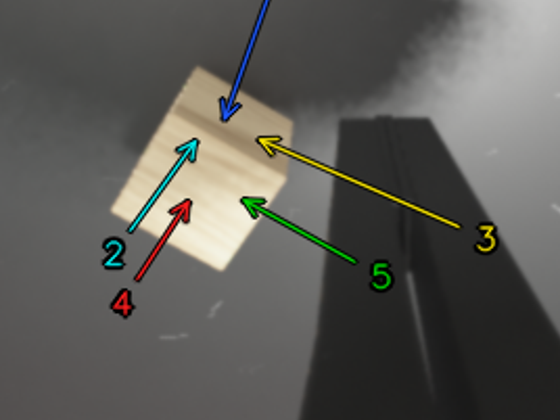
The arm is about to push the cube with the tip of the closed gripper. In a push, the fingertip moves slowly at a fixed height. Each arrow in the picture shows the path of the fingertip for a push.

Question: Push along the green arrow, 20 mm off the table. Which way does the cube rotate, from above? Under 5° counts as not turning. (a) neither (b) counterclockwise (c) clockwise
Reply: a
